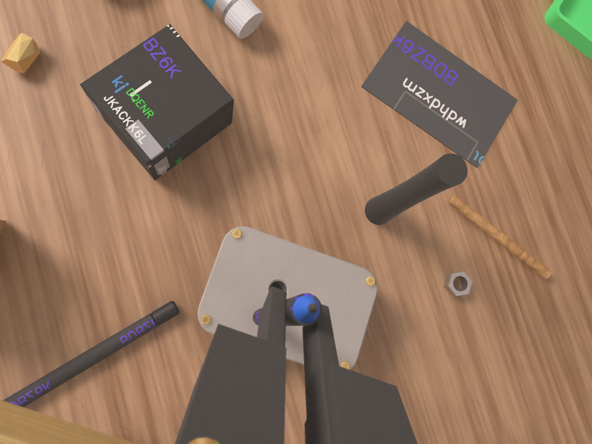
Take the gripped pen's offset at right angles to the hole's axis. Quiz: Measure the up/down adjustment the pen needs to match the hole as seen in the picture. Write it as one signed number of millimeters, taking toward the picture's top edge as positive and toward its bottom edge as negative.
+13.3 mm
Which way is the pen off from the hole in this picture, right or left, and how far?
Left, 8.4 mm
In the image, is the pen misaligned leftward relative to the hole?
Yes
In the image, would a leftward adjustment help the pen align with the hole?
No
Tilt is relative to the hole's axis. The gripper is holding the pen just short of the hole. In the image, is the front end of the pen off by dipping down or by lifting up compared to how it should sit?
down
